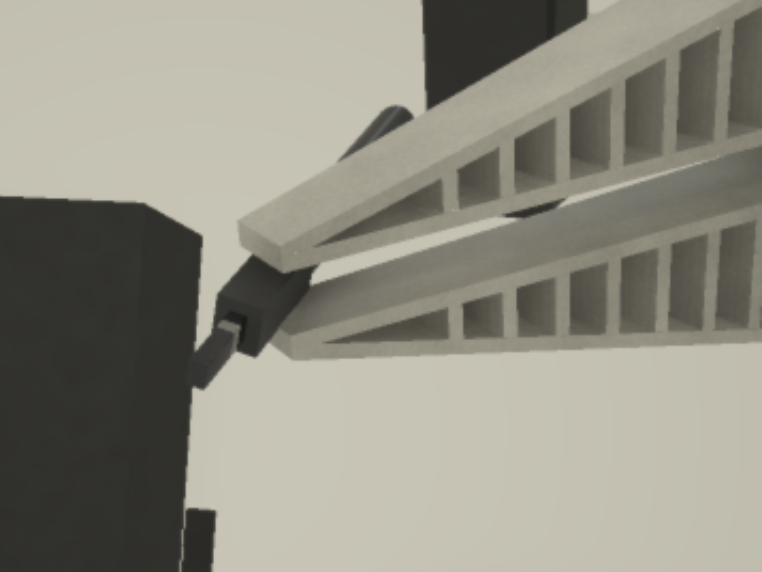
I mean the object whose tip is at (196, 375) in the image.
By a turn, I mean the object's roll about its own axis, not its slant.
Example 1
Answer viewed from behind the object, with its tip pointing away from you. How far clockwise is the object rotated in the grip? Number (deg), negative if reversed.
-17
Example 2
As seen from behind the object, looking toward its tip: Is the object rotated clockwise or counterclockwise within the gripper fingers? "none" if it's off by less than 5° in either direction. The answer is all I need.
counterclockwise
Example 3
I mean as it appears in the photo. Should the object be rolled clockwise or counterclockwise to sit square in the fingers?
counterclockwise
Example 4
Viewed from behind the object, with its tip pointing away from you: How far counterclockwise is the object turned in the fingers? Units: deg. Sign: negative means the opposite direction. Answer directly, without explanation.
17
